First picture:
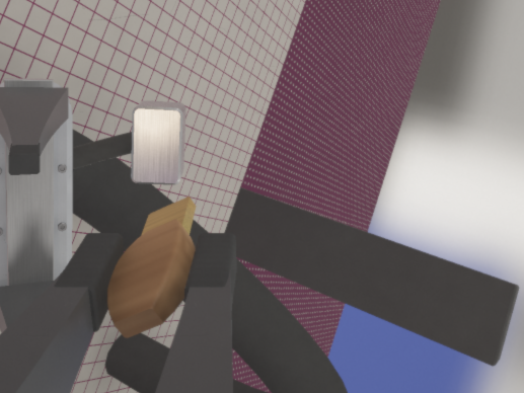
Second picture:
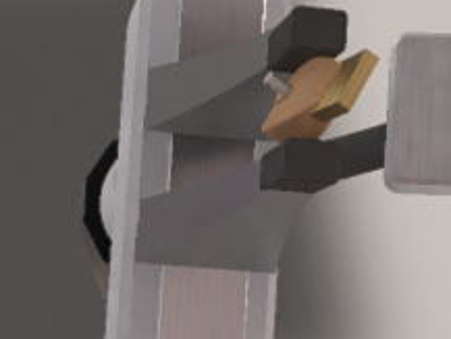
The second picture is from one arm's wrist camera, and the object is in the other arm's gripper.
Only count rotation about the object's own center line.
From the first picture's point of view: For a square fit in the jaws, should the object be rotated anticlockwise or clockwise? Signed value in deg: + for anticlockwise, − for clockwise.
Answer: -27
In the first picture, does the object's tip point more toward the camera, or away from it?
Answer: Away
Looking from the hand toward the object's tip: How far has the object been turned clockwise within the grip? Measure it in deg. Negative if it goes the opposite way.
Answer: -27
